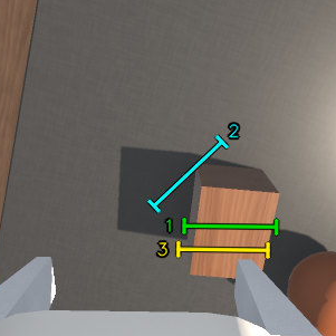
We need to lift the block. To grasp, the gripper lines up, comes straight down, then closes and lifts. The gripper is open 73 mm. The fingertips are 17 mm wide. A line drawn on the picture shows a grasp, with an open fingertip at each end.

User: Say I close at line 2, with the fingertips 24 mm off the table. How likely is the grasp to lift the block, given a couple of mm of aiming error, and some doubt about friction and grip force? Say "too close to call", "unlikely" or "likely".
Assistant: unlikely
